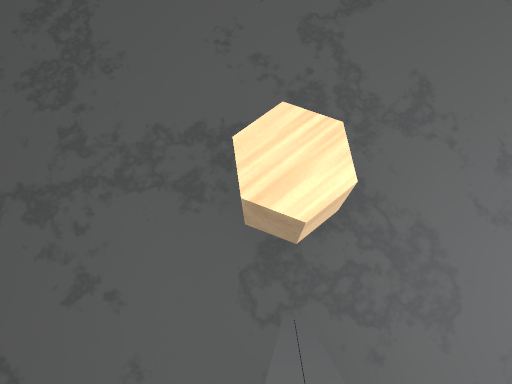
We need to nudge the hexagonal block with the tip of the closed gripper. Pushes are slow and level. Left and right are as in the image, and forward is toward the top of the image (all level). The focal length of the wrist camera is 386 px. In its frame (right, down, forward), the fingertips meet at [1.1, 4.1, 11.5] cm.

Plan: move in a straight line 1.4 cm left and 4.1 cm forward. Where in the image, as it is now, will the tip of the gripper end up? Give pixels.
[247, 199]

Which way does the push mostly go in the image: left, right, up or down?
up

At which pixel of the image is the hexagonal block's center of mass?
[289, 177]

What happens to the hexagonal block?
It slides, and turns clockwise by about 25° (seen from above).

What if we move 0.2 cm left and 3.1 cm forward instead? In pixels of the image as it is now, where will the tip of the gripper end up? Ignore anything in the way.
[284, 227]

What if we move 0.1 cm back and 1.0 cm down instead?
[291, 333]
